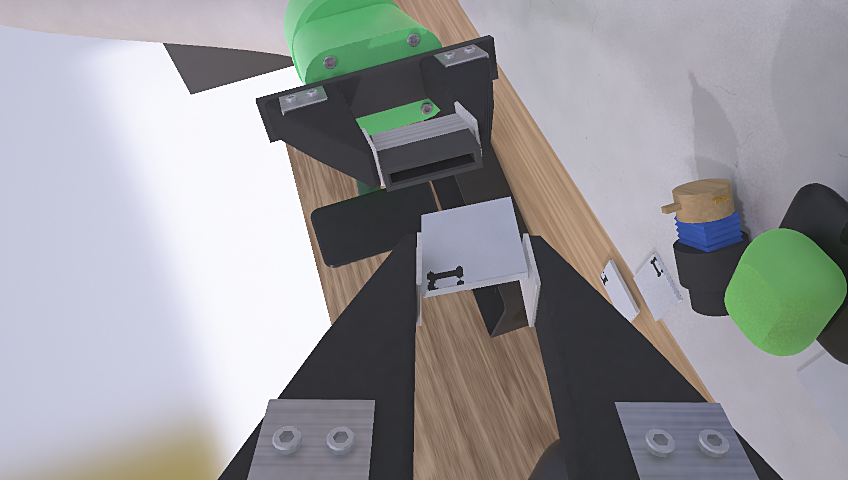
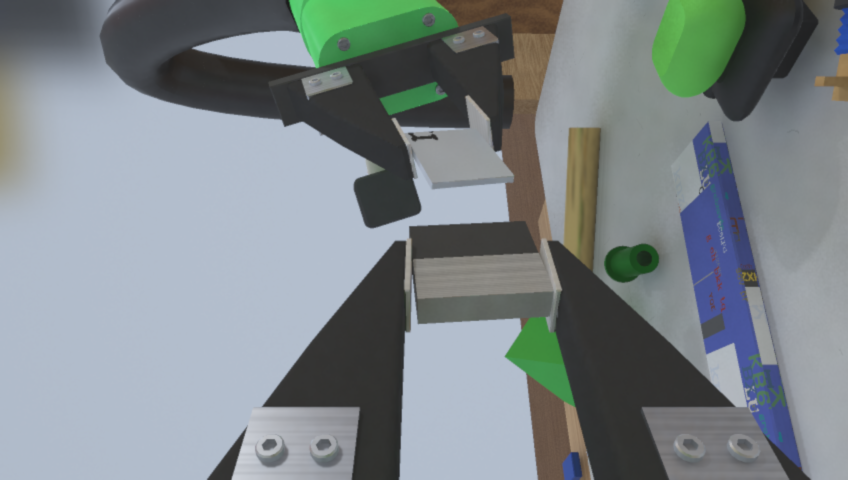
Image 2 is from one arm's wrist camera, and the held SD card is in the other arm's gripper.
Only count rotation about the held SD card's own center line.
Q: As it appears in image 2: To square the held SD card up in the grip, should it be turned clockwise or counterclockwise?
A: counterclockwise
